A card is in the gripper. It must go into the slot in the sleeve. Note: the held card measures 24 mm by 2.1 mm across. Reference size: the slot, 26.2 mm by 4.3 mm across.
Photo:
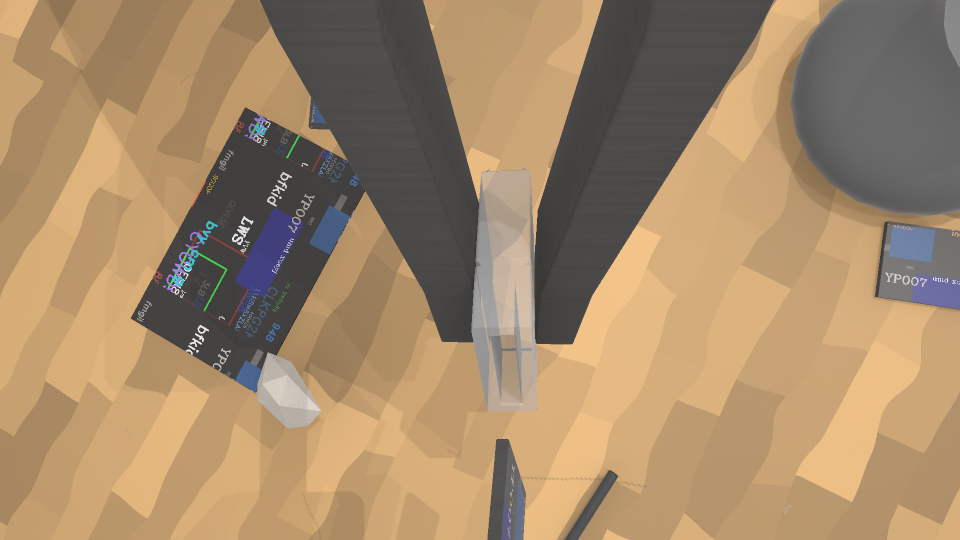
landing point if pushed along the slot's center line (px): (513, 373)
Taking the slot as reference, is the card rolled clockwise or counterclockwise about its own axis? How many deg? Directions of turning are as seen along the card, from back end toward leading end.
counterclockwise, 4°
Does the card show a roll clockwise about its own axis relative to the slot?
no
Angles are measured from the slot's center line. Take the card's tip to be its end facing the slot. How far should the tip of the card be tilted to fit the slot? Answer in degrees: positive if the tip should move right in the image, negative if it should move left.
-3°
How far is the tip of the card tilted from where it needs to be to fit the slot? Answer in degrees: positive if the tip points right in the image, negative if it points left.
+3°
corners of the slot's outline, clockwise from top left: (490, 337), (514, 336), (521, 404), (501, 404)
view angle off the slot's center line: 61°
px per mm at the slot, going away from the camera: 2.6
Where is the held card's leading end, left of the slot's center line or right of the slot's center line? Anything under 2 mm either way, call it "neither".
neither
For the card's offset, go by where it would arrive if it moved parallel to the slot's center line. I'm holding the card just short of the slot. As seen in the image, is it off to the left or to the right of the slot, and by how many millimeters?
To the right, 1.3 mm
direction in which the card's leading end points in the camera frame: [0.10, -0.79, 0.61]
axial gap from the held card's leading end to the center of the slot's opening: 18.7 mm
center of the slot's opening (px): (507, 373)
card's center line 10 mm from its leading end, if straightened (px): (511, 525)
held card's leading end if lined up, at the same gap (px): (505, 467)
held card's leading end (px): (512, 467)
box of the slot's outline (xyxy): [490, 336, 521, 404]
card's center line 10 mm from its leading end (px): (508, 525)
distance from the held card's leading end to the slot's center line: 1.3 mm
